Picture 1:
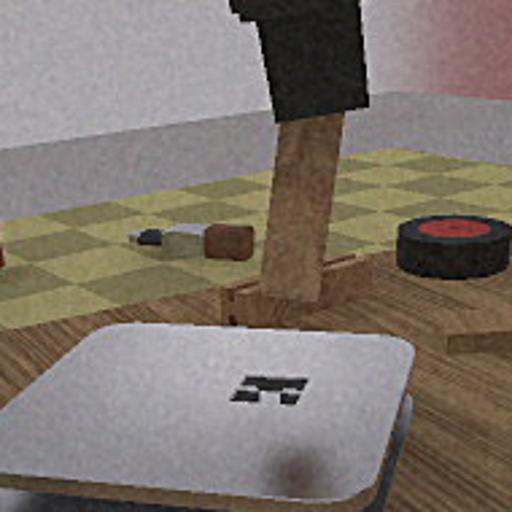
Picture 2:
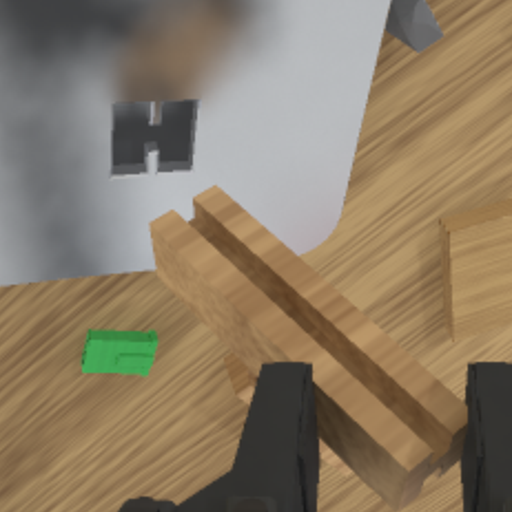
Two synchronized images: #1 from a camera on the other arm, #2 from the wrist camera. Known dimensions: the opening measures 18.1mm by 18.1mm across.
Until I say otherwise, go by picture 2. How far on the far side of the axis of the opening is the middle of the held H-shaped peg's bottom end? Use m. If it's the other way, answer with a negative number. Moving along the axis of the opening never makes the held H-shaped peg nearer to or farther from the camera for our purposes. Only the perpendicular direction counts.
0.0062
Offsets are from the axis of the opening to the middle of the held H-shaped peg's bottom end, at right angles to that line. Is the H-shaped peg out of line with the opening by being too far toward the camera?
No
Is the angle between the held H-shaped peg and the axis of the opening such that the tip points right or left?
Left
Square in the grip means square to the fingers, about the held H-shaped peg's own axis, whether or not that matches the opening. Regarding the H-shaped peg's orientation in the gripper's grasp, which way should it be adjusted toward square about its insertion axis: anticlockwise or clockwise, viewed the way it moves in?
Anticlockwise
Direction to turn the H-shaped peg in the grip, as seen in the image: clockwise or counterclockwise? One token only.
counterclockwise
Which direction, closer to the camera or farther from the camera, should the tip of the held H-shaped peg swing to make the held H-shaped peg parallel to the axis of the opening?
Farther
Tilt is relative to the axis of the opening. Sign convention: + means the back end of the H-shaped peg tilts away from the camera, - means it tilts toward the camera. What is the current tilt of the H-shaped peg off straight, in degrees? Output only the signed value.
+11.9
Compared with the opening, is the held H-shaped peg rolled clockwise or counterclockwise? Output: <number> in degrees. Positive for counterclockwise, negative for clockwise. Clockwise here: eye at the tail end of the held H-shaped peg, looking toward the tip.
11.6
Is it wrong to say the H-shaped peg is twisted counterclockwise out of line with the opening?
No
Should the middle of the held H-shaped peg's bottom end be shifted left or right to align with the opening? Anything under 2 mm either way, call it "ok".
ok
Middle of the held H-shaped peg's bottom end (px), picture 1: (289,295)
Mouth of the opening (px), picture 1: (269,389)
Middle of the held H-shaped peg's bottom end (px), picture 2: (185,231)
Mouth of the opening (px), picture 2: (154,139)
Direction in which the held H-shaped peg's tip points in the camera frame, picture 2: [-0.70, -0.65, 0.31]
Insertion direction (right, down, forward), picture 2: [-0.35, -0.74, 0.58]
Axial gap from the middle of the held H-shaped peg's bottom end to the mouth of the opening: 0.0265 m
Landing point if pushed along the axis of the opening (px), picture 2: (163,161)
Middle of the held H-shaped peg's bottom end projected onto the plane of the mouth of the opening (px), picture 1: (291,387)
